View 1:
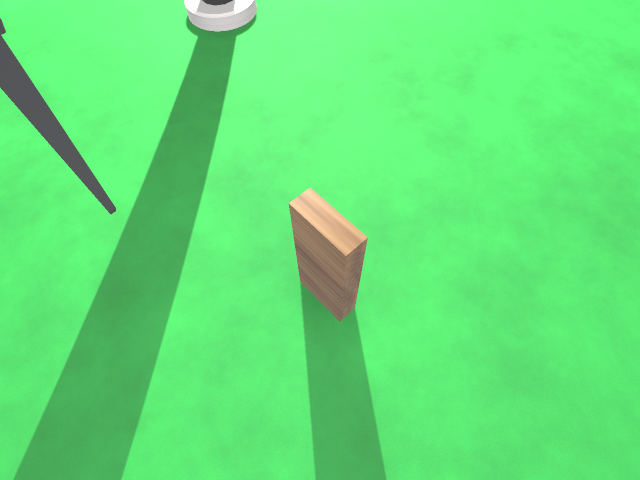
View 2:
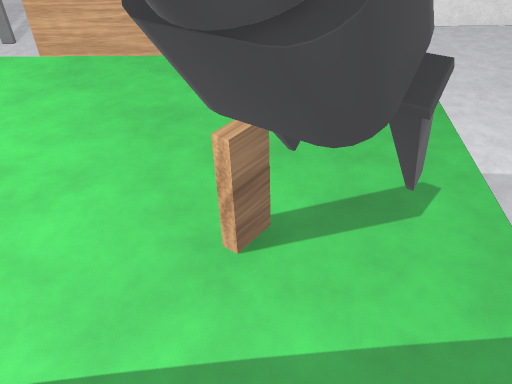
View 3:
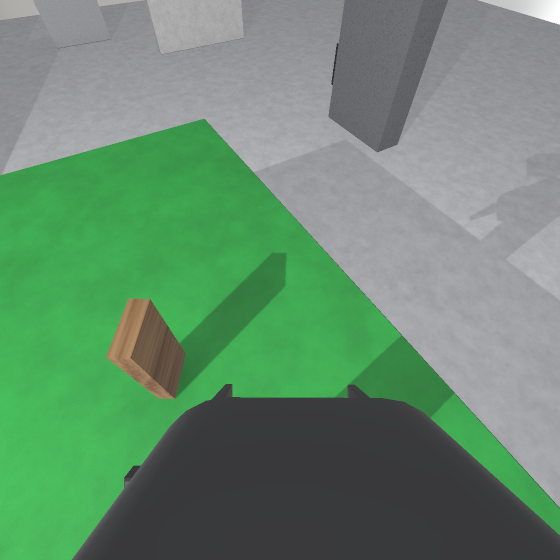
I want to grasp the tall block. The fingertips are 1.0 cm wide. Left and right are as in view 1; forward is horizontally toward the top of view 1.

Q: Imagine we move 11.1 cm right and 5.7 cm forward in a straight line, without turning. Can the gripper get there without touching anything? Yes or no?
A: Yes
